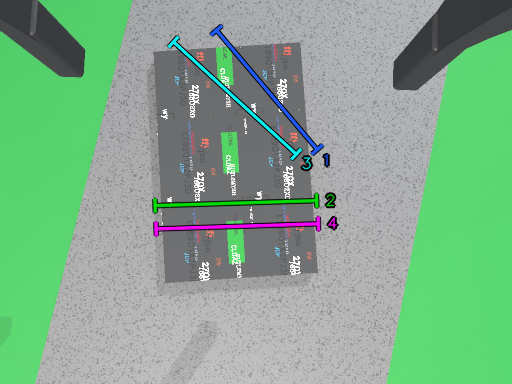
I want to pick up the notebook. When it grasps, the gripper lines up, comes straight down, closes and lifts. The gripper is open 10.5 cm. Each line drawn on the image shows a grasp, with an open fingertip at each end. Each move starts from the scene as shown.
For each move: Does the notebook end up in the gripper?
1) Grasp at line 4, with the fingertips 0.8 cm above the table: Yes.
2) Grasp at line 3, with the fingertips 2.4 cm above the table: No.
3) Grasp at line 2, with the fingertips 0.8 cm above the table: Yes.
